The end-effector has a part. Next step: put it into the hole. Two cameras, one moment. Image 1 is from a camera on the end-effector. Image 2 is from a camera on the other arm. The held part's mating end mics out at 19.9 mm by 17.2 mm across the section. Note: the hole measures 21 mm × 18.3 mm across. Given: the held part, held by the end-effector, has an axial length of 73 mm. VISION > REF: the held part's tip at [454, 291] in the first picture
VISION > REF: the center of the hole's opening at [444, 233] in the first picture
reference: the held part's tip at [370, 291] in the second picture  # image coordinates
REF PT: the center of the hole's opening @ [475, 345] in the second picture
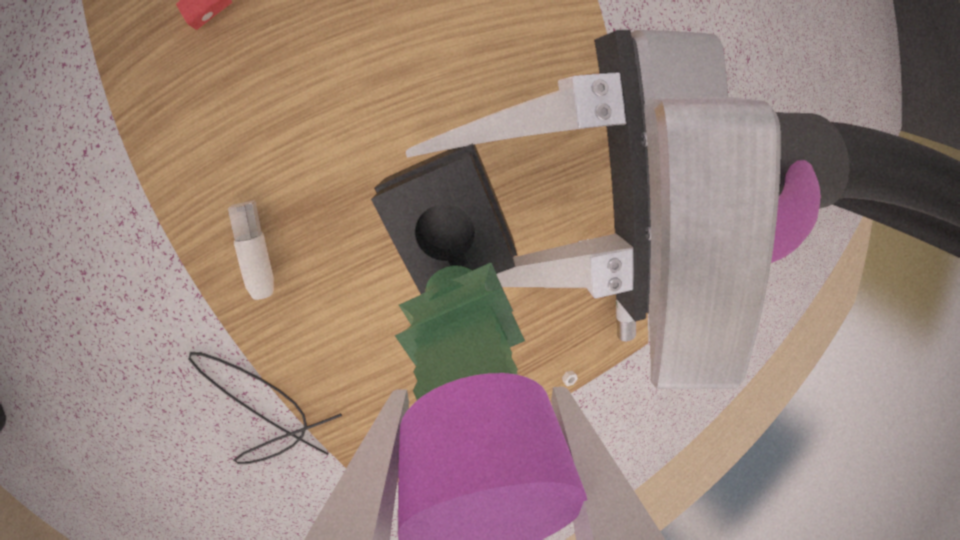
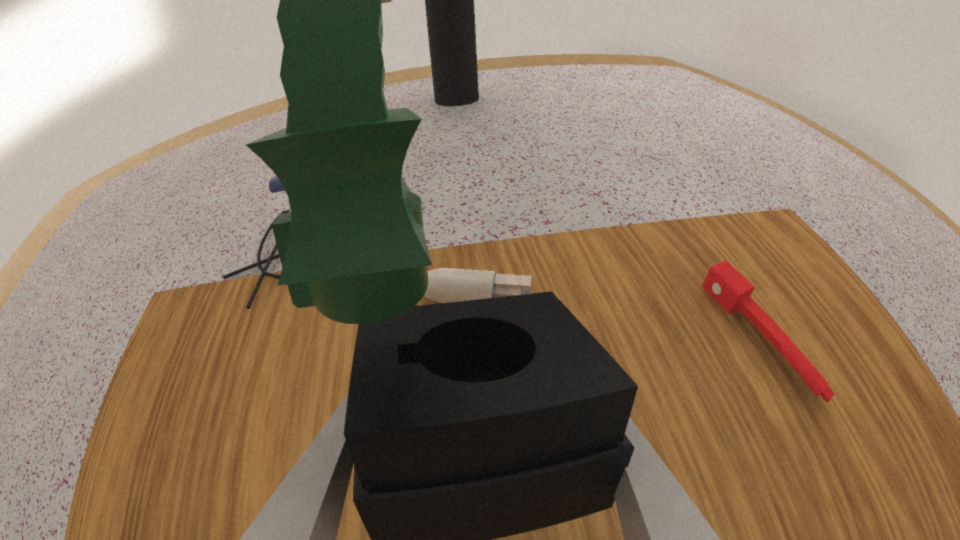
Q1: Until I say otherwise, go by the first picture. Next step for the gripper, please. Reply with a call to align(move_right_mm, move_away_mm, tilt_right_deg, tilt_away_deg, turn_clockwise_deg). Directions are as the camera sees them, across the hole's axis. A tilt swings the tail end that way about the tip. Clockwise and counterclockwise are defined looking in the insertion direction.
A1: align(-5.5, -14.0, -6, 2, 1)
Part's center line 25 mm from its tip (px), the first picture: [461, 340]
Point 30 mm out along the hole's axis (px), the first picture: [434, 278]
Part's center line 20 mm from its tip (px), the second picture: [349, 153]
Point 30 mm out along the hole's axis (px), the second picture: [471, 140]
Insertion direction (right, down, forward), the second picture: [0.02, 0.93, 0.36]
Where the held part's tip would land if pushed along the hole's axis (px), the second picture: [379, 346]
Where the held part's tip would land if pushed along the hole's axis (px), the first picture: [455, 277]

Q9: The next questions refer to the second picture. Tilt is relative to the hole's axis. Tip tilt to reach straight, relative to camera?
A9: 6° toward the camera.

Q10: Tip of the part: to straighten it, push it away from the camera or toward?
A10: Toward
